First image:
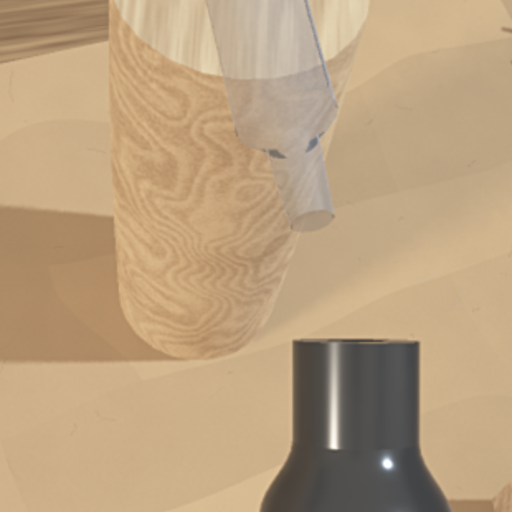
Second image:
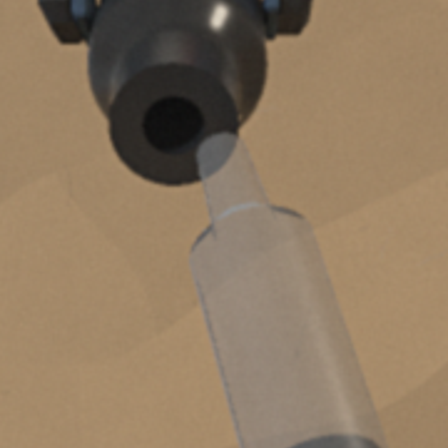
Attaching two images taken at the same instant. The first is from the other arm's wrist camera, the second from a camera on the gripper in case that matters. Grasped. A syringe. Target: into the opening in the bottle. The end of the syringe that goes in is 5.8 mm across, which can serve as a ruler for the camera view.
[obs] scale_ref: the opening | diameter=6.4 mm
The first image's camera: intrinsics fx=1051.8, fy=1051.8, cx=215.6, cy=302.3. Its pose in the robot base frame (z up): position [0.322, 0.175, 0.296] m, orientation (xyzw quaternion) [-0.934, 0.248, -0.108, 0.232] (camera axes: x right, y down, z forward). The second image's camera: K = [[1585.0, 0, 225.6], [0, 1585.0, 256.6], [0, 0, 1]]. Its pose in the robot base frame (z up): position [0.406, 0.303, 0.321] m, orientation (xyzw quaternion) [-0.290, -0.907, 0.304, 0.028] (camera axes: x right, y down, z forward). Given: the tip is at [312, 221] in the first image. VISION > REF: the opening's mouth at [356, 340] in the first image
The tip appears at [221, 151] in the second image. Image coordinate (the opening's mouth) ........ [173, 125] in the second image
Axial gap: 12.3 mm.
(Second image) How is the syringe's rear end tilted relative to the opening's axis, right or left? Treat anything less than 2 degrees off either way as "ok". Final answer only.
right

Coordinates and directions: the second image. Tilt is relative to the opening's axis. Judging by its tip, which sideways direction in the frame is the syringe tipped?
Left

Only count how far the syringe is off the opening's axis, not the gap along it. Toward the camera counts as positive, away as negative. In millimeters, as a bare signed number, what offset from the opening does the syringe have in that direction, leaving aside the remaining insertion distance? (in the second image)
2.2

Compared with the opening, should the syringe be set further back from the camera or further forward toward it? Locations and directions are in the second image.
Further back

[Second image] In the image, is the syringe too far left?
No

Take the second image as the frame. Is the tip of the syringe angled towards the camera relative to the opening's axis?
yes

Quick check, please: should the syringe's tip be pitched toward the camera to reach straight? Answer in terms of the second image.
No
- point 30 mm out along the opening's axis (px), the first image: [357, 54]
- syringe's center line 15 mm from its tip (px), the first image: [281, 101]
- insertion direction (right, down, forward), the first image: [-0.01, 1.00, 0.00]
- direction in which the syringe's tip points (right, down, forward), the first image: [0.18, 0.90, -0.40]
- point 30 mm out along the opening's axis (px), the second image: [165, 253]
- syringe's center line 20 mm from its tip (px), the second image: [272, 315]
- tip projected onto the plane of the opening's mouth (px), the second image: [220, 106]
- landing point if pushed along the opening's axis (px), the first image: [311, 340]

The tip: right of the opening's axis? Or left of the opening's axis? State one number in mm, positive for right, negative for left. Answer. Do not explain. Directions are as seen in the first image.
-4.6

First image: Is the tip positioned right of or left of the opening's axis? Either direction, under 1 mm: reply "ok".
left

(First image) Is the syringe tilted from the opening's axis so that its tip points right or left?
right

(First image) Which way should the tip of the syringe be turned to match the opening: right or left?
Left
